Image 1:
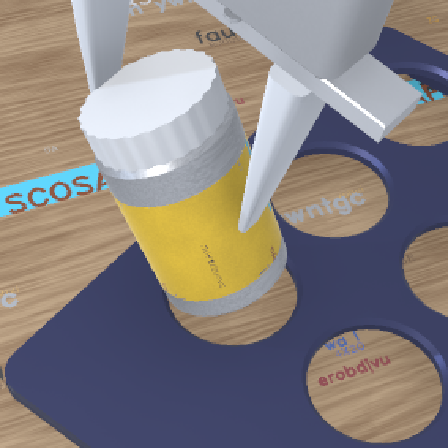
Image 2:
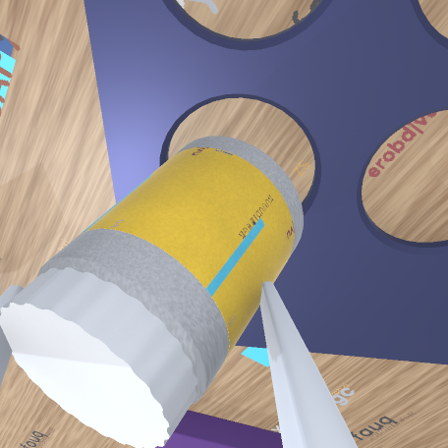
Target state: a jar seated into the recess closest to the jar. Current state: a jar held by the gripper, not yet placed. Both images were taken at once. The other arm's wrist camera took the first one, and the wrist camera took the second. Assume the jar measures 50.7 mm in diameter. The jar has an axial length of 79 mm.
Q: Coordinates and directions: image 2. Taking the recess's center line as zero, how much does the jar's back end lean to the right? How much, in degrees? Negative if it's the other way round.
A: -20
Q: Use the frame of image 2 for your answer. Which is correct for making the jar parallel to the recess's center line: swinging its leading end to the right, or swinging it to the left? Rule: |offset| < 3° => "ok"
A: left
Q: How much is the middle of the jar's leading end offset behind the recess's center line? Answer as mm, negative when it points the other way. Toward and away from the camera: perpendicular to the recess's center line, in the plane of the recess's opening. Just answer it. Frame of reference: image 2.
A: +3.7
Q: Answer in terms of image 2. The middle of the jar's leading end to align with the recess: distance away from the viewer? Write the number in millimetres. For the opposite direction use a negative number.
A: -3.7
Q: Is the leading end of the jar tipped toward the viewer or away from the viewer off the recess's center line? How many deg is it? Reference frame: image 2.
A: toward, 7°
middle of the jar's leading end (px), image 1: (226, 272)
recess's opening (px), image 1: (232, 287)
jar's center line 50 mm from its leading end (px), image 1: (180, 167)
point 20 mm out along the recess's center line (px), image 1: (232, 255)
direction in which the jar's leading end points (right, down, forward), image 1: [0.30, 0.58, 0.75]
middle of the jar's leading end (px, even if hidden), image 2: (235, 203)
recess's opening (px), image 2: (239, 175)
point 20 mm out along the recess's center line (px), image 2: (233, 204)
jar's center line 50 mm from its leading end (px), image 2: (152, 298)
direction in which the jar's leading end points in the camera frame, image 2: [0.46, -0.60, 0.65]
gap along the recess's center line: 13.3 mm
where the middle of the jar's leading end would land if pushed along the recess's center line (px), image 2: (238, 184)
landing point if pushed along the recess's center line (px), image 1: (226, 293)
